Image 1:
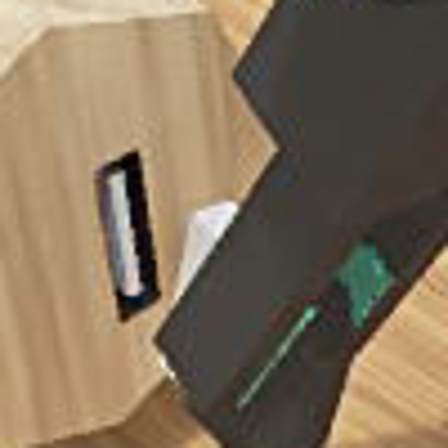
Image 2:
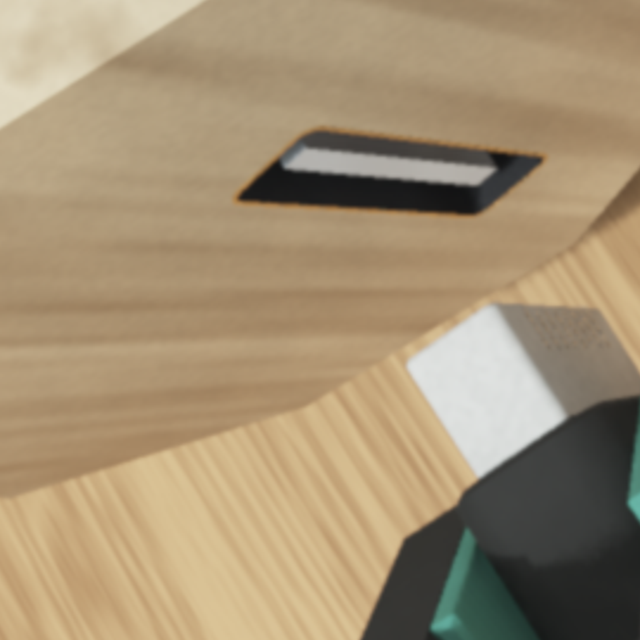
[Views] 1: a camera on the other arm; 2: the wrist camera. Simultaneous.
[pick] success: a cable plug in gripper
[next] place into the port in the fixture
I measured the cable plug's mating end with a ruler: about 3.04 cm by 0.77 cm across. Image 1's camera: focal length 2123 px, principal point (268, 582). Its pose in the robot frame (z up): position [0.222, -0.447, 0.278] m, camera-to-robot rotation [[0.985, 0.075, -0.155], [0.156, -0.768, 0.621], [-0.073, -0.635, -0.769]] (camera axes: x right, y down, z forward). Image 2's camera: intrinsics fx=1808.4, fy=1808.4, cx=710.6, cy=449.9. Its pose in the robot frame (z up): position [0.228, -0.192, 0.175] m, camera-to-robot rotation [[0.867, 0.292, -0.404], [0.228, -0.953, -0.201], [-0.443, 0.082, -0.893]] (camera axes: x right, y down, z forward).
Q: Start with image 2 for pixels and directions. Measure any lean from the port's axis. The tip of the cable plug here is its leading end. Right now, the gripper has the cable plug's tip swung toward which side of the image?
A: Left
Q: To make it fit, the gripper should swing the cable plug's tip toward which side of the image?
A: Right
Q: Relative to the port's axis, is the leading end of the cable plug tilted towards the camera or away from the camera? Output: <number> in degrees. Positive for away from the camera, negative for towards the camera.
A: -7
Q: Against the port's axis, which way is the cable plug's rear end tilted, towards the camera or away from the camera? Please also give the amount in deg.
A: 7° away
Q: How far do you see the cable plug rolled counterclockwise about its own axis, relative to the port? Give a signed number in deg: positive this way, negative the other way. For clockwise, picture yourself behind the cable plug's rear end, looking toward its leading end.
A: -14
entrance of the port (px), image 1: (128, 238)
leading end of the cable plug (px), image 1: (194, 284)
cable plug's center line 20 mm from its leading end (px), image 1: (276, 364)
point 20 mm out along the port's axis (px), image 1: (209, 302)
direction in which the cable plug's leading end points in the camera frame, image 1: [-0.63, -0.65, 0.42]
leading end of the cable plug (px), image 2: (511, 332)
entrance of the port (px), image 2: (403, 176)
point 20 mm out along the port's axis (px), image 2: (531, 398)
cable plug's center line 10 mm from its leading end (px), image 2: (583, 444)
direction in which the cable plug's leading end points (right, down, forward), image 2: [-0.54, -0.84, 0.04]
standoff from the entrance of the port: 14.9 mm
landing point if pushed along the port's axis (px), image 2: (416, 168)
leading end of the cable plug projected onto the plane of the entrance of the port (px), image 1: (134, 237)
